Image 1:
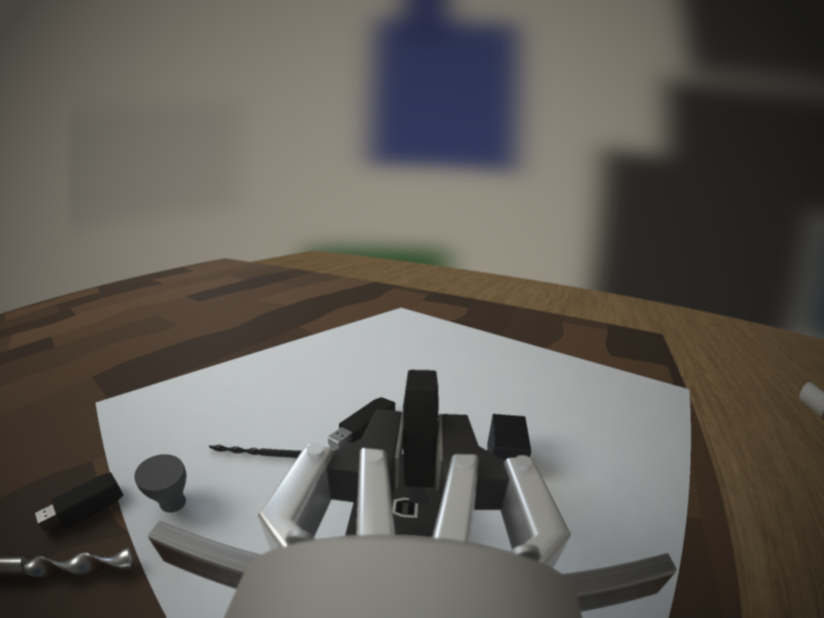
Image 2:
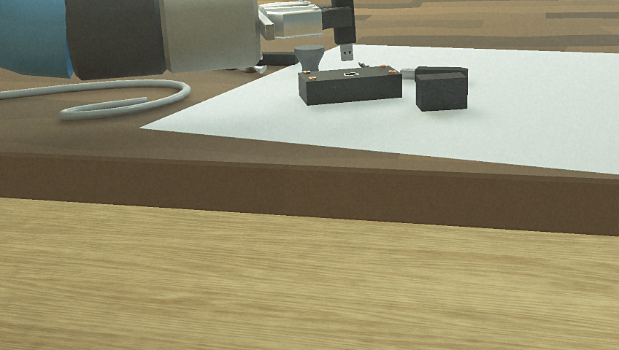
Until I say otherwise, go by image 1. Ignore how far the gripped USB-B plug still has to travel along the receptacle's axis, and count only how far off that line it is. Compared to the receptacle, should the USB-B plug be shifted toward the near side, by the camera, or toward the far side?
Toward the far side, 4 mm.
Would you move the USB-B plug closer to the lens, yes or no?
No
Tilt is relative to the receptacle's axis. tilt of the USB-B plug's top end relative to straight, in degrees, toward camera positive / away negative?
+2°
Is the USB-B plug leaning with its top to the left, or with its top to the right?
Top to the left
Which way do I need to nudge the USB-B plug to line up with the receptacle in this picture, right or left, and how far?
Left, 5 mm
